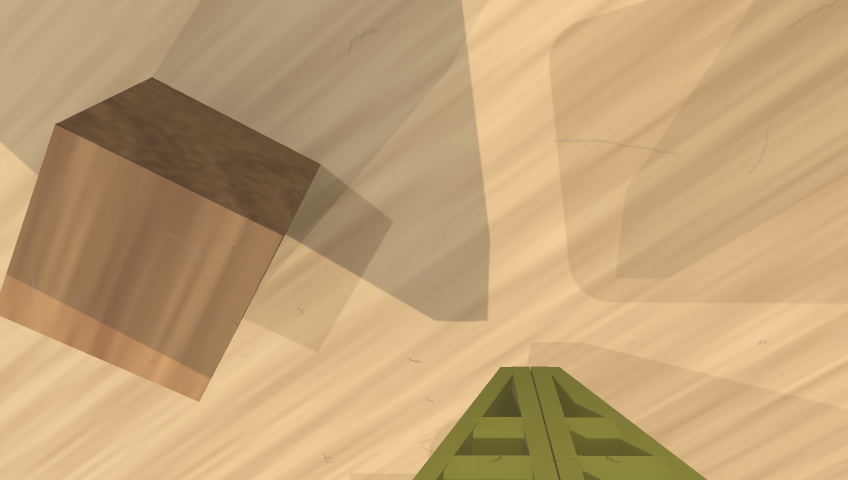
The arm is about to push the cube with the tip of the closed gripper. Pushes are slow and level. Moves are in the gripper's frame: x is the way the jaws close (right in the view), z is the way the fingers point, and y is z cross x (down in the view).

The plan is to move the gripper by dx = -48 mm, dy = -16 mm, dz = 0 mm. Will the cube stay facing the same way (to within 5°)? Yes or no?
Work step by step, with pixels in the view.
The push goes from (527, 408) to (151, 306).
In the view, it goes mostly left.
The center of mass is at (174, 230). Projected to the push's height, it's at (168, 237).
The push's line passes below the center of mass.
Pushing left, below the center of mass, turns it clockwise.
Answer: No
